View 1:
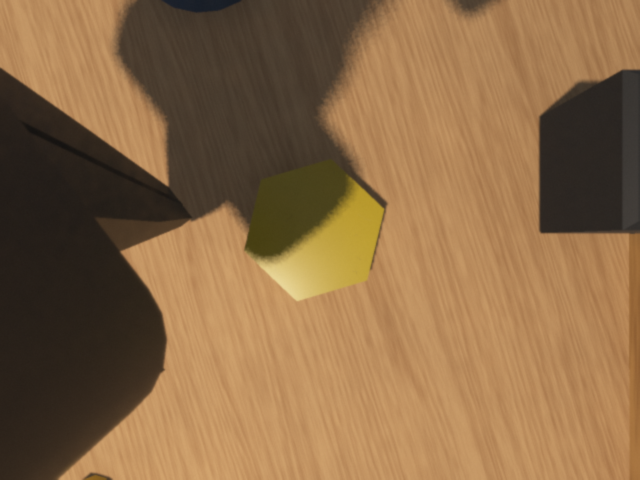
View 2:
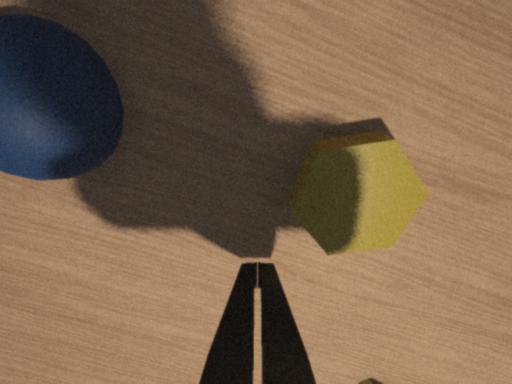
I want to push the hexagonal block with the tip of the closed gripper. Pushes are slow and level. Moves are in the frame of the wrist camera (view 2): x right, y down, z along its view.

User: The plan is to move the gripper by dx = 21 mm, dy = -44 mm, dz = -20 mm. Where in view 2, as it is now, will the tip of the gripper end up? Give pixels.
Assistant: (301, 185)

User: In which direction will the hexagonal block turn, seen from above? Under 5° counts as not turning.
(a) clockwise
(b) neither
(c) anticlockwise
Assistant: a

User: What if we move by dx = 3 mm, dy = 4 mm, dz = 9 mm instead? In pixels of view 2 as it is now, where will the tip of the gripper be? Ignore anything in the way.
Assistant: (262, 270)

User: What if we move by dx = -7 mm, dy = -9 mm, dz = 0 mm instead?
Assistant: (245, 250)

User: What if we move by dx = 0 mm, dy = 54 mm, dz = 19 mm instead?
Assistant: (257, 346)

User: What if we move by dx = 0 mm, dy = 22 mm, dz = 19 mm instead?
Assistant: (257, 295)
